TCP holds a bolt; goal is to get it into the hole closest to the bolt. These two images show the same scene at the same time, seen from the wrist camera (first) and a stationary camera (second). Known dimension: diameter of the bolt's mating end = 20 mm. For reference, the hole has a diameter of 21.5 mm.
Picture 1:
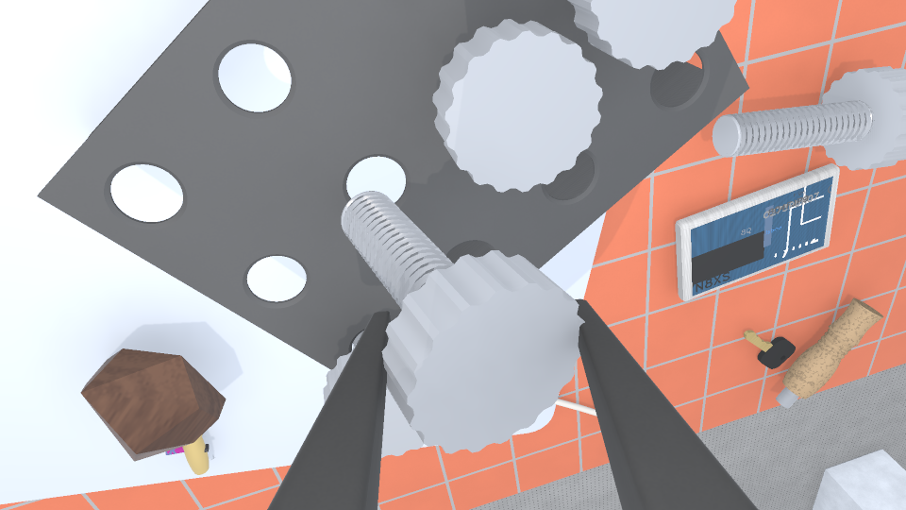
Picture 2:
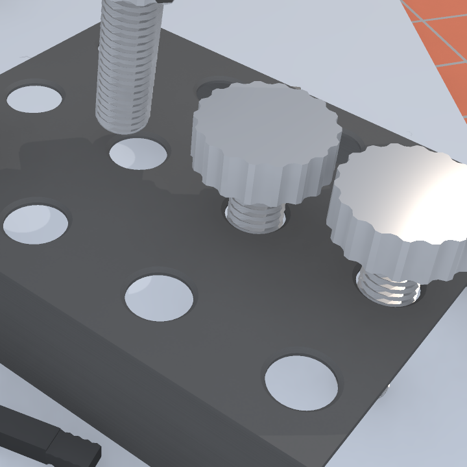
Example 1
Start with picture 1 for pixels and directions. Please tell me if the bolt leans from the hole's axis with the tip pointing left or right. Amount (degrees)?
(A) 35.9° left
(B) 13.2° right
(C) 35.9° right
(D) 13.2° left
D
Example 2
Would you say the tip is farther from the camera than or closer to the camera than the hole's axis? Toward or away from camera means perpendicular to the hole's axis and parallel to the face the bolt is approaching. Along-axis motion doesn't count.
farther
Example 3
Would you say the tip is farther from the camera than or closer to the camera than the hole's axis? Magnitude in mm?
farther, 4.1 mm
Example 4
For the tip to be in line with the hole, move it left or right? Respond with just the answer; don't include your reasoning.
right
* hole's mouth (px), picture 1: (377, 186)
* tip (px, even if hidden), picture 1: (367, 216)
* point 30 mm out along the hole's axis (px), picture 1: (391, 226)
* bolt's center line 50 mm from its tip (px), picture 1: (430, 290)
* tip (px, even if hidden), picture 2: (122, 115)
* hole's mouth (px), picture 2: (138, 149)
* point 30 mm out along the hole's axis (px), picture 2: (140, 80)
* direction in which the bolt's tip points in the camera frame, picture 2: [-0.16, 0.58, 0.80]
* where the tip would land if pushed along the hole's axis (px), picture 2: (122, 141)
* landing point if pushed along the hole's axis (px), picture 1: (363, 200)
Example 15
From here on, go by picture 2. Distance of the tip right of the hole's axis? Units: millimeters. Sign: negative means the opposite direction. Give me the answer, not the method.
-6.0
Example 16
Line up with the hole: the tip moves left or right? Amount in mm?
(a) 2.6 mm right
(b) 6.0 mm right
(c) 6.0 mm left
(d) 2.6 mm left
b
